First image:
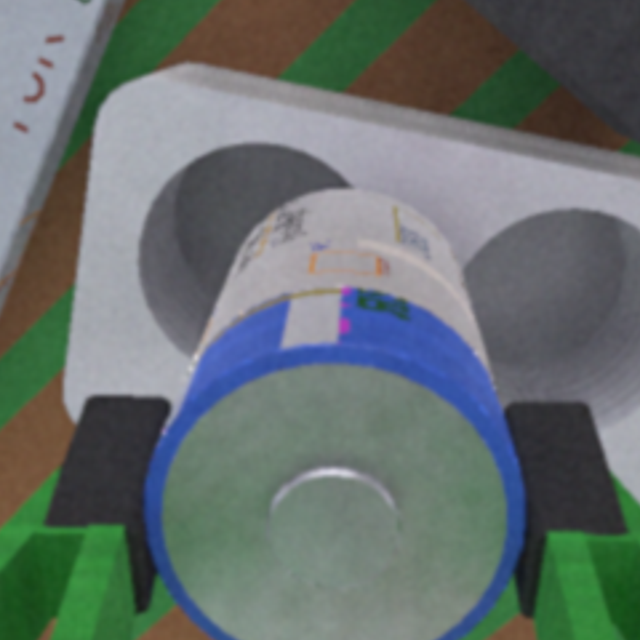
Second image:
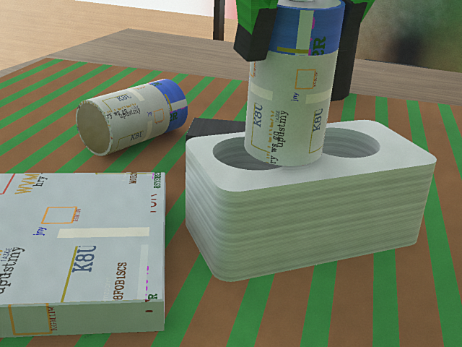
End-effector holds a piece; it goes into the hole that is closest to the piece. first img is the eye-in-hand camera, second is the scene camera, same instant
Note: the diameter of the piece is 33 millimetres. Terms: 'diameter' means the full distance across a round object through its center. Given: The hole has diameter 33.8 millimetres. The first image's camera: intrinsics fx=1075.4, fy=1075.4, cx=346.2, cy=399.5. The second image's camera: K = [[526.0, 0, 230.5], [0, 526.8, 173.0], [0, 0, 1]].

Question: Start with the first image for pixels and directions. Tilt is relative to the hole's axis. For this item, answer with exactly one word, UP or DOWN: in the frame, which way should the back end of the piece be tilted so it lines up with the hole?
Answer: UP
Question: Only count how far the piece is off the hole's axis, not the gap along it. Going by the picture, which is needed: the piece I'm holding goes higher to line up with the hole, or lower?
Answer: higher
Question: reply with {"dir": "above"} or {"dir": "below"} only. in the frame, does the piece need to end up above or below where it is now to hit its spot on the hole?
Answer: {"dir": "above"}
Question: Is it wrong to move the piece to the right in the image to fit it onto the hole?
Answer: Yes
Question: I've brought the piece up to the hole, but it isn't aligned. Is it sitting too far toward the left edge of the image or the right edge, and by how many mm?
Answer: The right edge, 11.9 mm
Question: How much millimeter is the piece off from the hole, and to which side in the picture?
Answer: 11.9 mm to the right
